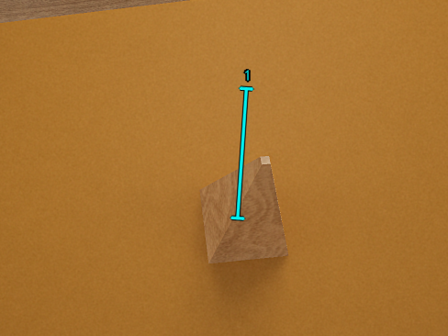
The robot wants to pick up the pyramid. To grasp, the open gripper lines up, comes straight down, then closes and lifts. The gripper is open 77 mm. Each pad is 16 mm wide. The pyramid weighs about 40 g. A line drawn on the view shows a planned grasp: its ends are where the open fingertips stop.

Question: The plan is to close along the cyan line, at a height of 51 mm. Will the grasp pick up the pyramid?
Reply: Yes
